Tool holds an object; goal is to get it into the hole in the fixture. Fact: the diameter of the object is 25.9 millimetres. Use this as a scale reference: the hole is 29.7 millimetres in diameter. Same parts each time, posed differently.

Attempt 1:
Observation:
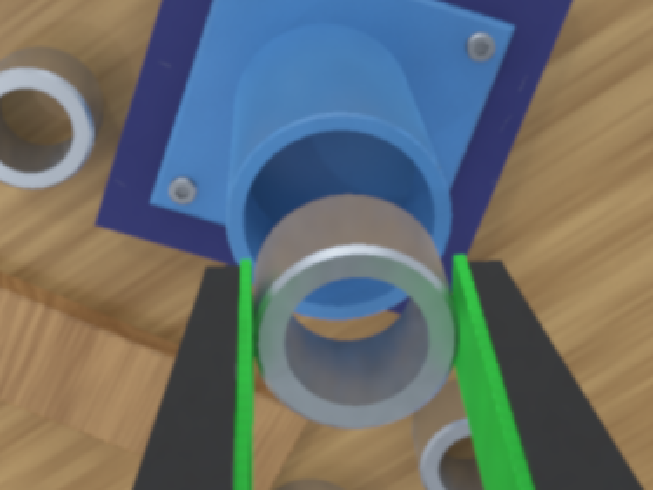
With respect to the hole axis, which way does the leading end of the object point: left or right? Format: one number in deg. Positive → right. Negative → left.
0
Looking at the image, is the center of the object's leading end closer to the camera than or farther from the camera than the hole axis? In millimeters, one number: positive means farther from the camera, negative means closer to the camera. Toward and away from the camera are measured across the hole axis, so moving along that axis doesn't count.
0
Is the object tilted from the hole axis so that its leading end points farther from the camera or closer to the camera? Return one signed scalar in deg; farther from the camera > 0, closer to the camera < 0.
0
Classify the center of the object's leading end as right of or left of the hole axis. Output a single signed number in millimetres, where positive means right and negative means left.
0
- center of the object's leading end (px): (347, 281)
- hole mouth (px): (338, 220)

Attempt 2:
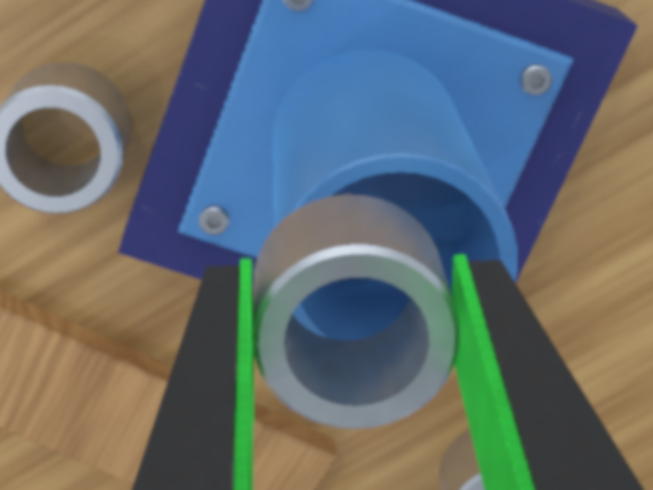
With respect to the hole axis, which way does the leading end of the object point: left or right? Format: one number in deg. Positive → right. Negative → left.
0
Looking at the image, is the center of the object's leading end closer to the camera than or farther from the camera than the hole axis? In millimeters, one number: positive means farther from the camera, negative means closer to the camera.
-3
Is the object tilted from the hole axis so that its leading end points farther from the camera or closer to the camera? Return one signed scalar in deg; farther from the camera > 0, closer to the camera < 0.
0
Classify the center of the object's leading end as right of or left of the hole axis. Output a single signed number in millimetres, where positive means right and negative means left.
-7
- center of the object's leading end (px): (347, 281)
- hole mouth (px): (396, 268)

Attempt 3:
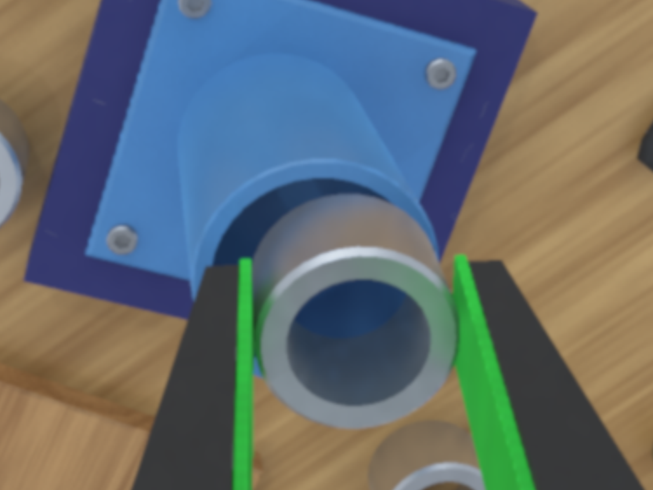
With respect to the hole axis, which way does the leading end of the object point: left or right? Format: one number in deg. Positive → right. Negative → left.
4
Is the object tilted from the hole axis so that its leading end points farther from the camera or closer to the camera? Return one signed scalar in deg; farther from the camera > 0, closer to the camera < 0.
-1
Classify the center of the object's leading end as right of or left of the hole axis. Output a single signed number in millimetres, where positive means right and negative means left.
3
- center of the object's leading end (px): (343, 280)
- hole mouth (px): (316, 277)

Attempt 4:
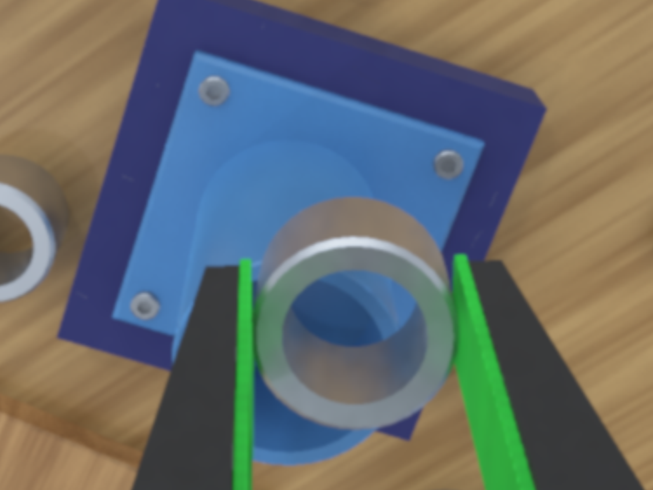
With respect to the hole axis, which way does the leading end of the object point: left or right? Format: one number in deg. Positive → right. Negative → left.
2
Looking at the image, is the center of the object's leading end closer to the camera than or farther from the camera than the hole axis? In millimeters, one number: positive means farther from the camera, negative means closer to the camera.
-17
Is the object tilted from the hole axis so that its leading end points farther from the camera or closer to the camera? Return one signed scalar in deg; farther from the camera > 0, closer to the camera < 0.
3
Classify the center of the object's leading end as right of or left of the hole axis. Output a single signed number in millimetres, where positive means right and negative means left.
10
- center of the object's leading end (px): (352, 286)
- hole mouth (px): (288, 366)

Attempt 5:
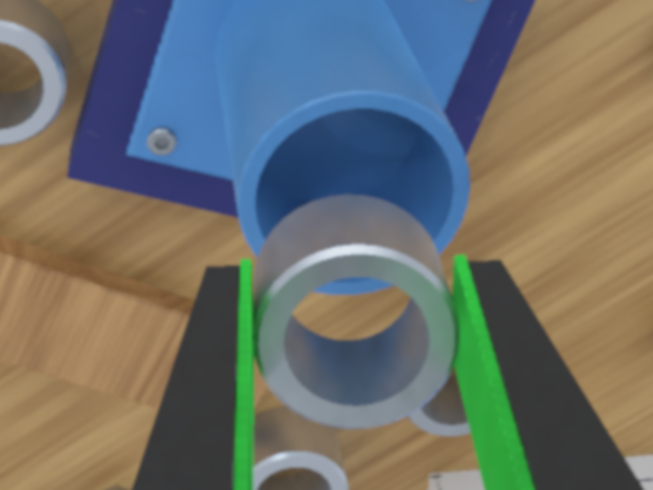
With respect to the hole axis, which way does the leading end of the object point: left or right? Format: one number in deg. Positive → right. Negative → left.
3
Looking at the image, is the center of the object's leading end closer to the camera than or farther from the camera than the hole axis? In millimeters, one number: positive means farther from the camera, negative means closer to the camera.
3
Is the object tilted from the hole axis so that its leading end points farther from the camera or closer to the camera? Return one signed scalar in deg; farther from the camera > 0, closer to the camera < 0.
9
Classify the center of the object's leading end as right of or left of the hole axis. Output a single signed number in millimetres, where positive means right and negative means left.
-4
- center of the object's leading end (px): (347, 281)
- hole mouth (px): (354, 198)

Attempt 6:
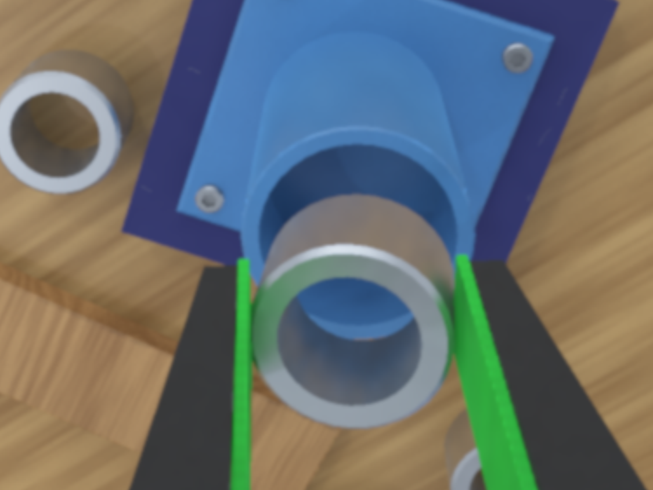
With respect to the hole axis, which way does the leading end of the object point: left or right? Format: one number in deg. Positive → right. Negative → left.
5
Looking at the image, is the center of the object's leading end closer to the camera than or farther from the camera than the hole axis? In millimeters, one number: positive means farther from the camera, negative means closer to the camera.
0
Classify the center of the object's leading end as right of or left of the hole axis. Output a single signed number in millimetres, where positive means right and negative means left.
0
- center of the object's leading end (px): (359, 281)
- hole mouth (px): (357, 237)
